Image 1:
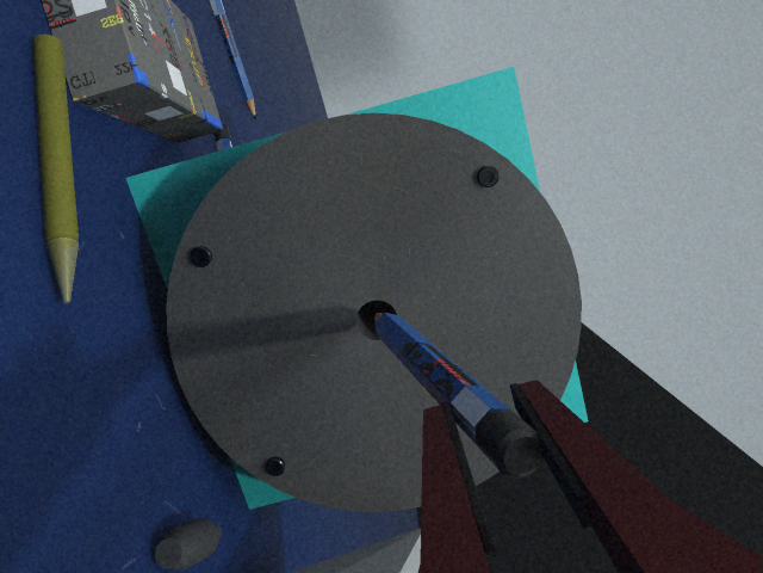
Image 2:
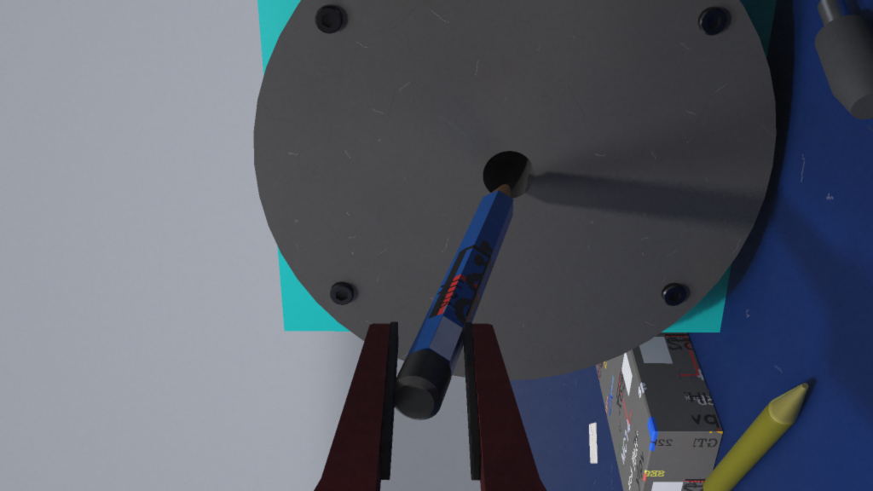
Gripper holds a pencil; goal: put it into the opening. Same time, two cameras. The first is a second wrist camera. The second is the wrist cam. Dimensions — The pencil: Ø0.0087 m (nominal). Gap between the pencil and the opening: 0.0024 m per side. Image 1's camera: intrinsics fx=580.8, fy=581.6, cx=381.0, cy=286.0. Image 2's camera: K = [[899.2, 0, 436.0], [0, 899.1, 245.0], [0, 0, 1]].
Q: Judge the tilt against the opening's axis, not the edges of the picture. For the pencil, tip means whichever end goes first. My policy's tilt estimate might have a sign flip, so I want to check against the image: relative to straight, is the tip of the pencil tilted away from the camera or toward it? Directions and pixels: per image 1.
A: The tip is tilted away from the camera.

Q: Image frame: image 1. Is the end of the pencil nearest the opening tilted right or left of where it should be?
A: left

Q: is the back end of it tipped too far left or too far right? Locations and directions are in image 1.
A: right

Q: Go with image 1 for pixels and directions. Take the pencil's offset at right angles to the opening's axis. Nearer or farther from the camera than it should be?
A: nearer

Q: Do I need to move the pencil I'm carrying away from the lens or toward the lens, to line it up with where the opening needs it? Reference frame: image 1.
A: I need to move it away from the lens.

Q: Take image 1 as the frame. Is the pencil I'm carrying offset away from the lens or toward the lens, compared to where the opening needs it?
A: It's offset toward the lens.
